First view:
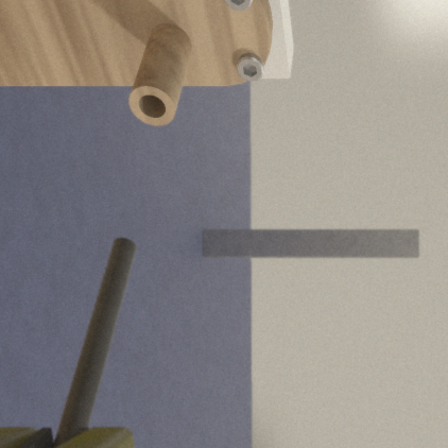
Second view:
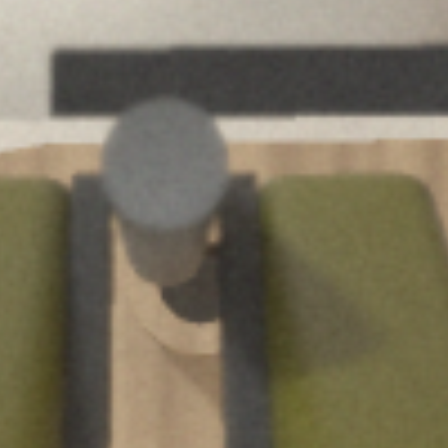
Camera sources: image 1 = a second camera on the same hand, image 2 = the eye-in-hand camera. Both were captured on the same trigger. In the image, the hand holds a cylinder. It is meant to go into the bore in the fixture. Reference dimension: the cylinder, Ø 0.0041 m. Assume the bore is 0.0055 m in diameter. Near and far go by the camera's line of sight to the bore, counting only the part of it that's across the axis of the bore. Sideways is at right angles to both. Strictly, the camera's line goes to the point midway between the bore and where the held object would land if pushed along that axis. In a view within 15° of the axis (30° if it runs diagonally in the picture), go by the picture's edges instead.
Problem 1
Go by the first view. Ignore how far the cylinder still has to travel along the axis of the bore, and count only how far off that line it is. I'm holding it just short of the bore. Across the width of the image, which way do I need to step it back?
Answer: To the left.
